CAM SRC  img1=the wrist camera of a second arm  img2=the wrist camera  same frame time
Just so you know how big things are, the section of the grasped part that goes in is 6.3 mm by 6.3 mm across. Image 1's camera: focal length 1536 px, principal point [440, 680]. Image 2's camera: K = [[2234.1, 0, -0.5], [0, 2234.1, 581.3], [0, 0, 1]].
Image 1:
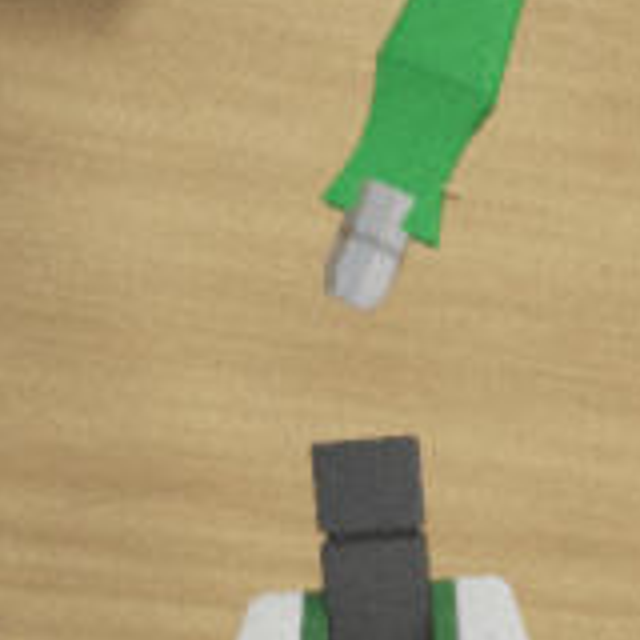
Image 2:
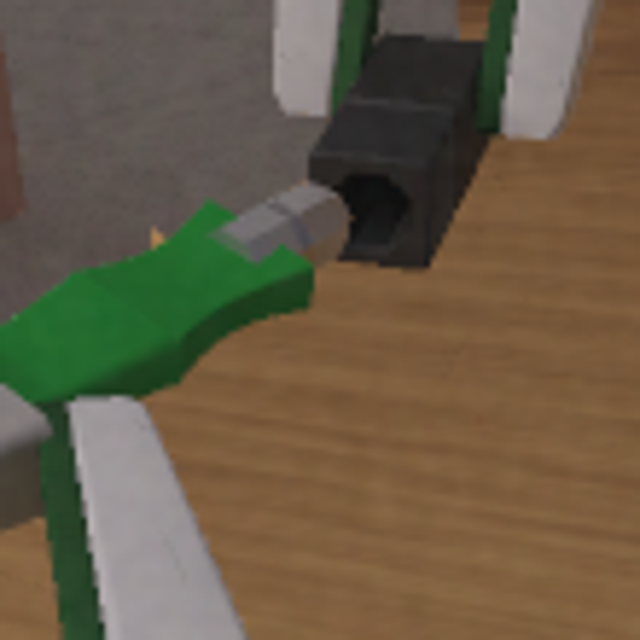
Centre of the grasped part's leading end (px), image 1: [347, 303]
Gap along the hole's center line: 12.7 mm
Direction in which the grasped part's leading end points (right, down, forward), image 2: [0.76, -0.46, 0.46]
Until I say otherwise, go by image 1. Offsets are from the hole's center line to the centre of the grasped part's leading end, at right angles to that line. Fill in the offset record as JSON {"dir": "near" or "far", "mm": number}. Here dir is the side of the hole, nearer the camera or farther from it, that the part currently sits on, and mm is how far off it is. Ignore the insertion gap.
{"dir": "near", "mm": 7.0}
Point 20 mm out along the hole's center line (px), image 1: [347, 234]
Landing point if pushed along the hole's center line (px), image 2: [372, 138]
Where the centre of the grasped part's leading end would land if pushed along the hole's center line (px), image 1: [359, 438]
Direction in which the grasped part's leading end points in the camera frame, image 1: [-0.38, 0.91, 0.12]
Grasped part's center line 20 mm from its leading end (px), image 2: [142, 318]
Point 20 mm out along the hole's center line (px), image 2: [300, 338]
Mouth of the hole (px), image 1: [365, 439]
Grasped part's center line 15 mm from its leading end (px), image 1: [408, 152]
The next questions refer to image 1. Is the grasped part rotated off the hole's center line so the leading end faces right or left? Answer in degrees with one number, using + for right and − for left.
-27
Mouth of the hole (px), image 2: [369, 213]
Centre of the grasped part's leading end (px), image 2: [329, 214]
